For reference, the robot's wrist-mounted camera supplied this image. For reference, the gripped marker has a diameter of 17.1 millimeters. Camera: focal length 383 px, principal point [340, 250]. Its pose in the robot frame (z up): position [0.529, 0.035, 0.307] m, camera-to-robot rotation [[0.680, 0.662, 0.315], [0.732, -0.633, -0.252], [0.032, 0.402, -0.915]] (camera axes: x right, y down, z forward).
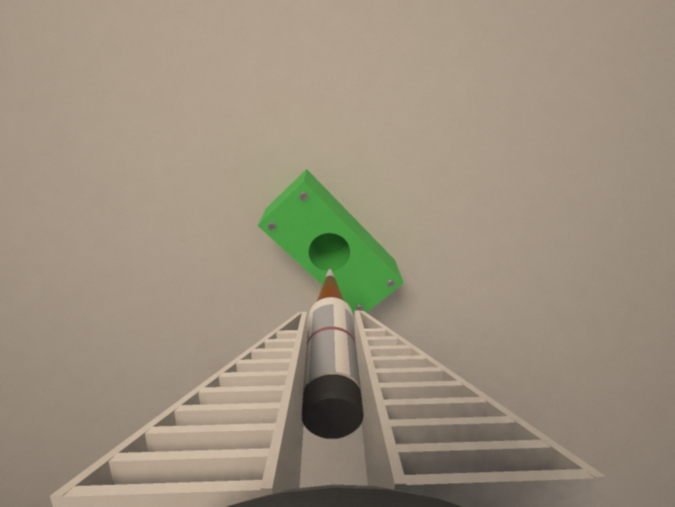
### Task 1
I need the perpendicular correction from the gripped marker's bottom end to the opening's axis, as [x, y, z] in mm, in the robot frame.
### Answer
[1.9, -2.0, 0.0]
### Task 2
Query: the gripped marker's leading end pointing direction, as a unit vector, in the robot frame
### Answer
[0.00, 0.00, -1.00]
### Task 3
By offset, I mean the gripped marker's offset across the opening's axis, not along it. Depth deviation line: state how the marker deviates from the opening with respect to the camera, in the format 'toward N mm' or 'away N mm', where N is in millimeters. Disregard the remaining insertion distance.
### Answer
toward 2.8 mm
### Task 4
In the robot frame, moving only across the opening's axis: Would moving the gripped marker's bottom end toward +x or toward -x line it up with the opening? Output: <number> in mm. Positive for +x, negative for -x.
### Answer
1.9
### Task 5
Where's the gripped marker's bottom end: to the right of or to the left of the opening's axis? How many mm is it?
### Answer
Right, 0.1 mm
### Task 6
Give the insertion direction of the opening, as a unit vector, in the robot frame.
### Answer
[0.00, 0.00, -1.00]
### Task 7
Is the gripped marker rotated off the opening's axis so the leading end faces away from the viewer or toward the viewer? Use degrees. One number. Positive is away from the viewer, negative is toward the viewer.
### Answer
0.0
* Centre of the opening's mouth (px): [329, 252]
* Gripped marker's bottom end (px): [329, 270]
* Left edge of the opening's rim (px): [308, 252]
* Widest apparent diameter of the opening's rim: 42 px
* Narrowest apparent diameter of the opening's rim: 38 px
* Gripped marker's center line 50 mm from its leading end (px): [331, 332]
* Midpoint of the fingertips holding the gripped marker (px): [331, 332]
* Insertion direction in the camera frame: [-0.03, -0.40, 0.92]
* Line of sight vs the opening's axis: 23.9 degrees
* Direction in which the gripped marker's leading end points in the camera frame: [-0.03, -0.40, 0.91]
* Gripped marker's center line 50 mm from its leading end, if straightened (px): [330, 332]
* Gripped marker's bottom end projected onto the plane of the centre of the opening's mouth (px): [329, 247]
